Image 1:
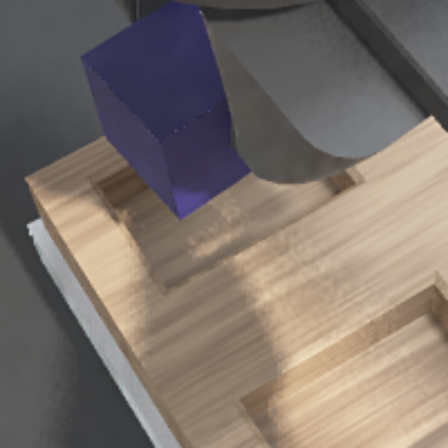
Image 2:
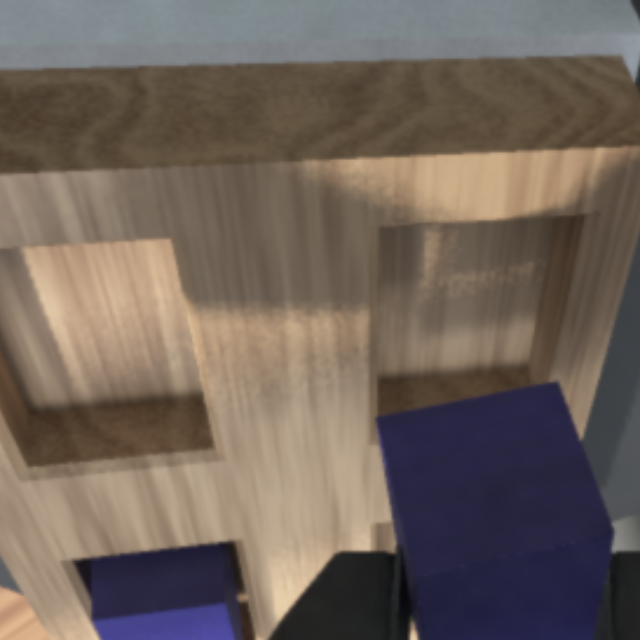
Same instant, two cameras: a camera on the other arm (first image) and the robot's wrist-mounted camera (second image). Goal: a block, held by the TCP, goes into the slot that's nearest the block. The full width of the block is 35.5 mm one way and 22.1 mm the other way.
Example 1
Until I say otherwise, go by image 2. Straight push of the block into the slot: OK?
No. Tilt the block's rear end 2.1° left, pivoting on its leading end. Turn it 6.3° clockwise, as seen from its rear end. Shift the block 5.3 mm right. Then slide it straight in.
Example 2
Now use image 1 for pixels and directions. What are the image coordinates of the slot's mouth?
(225, 179)
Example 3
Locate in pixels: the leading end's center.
(227, 122)
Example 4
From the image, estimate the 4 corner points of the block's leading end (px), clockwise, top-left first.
(105, 138), (269, 32), (348, 107), (180, 221)
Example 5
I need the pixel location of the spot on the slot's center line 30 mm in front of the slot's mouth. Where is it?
(208, 85)
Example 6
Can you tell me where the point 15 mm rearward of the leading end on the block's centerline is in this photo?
(216, 67)
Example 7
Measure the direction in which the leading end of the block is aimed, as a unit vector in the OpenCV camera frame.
[0.06, 0.55, 0.83]
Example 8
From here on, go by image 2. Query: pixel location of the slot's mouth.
(472, 341)
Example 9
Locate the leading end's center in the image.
(471, 484)
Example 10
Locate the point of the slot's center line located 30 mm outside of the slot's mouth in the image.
(518, 507)
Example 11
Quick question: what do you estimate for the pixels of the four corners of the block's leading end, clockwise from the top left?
(374, 416), (558, 380), (545, 537), (400, 569)
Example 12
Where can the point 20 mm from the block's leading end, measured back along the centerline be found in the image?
(509, 614)
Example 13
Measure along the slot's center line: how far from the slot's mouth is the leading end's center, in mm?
25.6 mm
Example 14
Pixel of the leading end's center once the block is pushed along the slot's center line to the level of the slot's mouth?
(435, 343)
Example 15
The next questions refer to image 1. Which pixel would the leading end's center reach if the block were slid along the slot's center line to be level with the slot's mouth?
(239, 200)
